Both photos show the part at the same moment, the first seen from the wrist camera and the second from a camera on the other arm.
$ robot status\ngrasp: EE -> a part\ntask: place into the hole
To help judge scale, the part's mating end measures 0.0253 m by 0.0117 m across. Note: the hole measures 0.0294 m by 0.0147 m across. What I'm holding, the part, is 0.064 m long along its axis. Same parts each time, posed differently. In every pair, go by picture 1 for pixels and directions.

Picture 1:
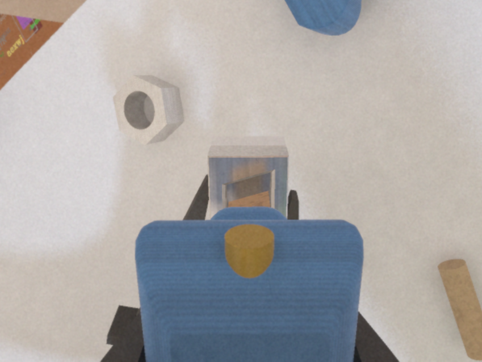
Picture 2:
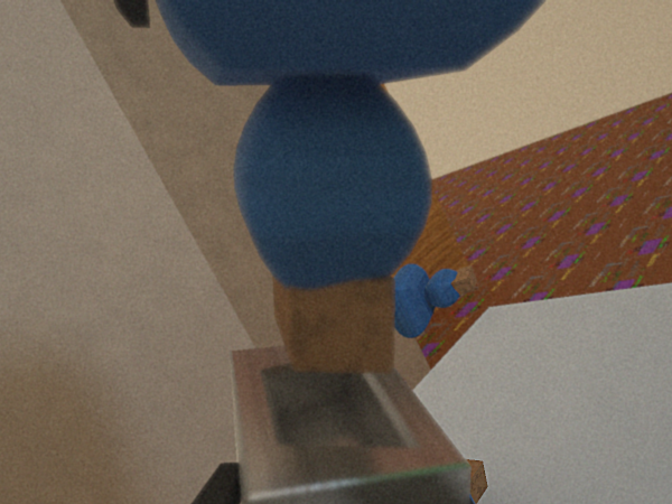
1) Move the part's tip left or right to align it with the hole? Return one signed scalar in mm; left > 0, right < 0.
0.0
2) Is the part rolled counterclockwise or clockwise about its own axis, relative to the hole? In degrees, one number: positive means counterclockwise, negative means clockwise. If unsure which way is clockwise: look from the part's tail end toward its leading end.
0
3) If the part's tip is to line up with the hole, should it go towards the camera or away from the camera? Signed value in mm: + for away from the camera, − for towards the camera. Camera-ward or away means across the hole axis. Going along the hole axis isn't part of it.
0.0
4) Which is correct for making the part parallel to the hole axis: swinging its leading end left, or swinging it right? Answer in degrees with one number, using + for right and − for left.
0
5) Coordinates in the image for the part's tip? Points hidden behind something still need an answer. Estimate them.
(248, 227)
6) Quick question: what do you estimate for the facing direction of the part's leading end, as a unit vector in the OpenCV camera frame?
[0.00, -0.34, 0.94]

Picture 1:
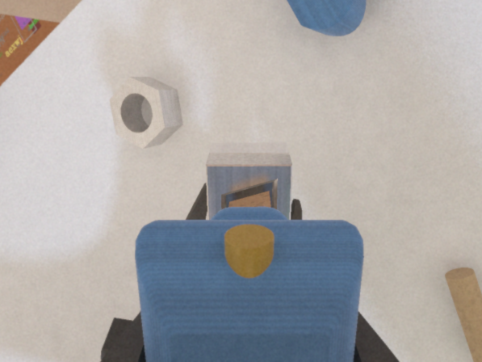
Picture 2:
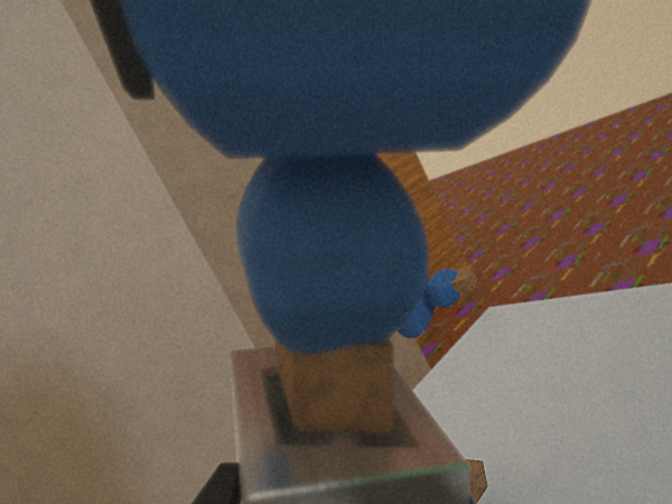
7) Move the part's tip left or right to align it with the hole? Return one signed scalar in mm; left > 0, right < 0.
0.0
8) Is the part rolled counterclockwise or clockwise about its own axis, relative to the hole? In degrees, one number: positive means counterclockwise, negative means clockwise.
0
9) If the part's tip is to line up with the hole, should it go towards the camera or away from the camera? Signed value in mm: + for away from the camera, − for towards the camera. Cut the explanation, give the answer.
0.0
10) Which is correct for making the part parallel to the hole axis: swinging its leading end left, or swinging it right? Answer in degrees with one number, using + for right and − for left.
0
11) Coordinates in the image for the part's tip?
(249, 227)
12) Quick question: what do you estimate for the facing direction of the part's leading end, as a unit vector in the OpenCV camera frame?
[0.00, -0.34, 0.94]
